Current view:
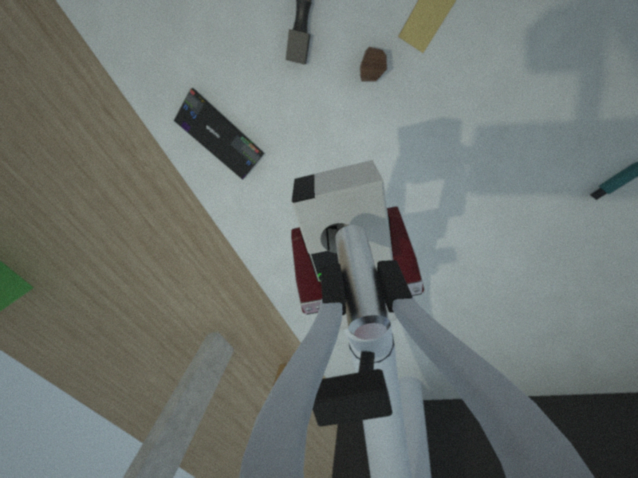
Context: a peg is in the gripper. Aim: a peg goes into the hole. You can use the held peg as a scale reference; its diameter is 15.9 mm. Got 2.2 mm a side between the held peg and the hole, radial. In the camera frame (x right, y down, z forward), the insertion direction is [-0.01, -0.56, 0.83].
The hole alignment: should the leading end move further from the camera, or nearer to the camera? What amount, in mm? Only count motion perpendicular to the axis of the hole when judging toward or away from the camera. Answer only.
Further, 8.9 mm
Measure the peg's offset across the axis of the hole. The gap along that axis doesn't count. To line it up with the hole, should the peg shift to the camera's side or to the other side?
the other side
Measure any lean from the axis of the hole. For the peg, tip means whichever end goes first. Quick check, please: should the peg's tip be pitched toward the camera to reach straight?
No
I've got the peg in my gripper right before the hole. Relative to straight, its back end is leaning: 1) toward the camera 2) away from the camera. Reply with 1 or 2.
2
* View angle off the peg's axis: 43°
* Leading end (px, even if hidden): x=350, y=234
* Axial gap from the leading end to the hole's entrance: 11.2 mm
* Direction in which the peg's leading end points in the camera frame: [-0.05, -0.68, 0.73]
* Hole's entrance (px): x=338, y=238
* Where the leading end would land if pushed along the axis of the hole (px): x=348, y=223
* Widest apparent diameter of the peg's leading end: 23 px
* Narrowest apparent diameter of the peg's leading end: 17 px
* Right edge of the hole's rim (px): x=356, y=235
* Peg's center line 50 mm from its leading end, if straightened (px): x=366, y=310
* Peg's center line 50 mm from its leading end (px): x=368, y=322
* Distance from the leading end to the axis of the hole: 11.1 mm
